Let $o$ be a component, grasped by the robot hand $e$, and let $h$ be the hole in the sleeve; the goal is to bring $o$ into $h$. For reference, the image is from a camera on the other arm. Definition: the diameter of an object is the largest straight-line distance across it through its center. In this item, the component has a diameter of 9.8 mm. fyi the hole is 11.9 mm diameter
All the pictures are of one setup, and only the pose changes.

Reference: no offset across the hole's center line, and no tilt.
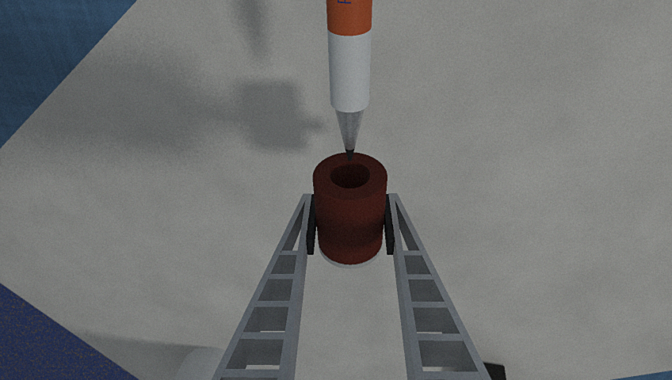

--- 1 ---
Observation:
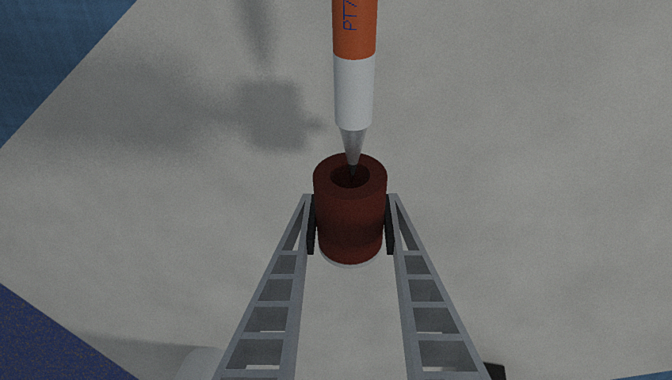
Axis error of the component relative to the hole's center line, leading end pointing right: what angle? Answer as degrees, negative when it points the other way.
0

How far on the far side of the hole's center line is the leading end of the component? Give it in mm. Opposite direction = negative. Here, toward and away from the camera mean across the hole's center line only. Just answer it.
0

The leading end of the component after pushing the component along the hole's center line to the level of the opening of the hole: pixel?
[352, 174]

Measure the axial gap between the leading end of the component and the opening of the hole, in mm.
0 mm

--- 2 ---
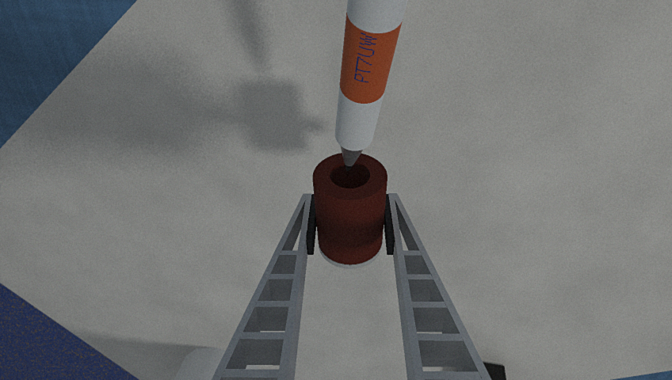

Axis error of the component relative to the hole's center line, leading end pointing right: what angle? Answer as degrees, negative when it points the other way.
-5

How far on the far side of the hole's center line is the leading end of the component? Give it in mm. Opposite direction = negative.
+2

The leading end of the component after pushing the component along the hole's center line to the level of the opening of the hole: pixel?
[347, 170]

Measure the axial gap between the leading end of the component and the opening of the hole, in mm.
0 mm
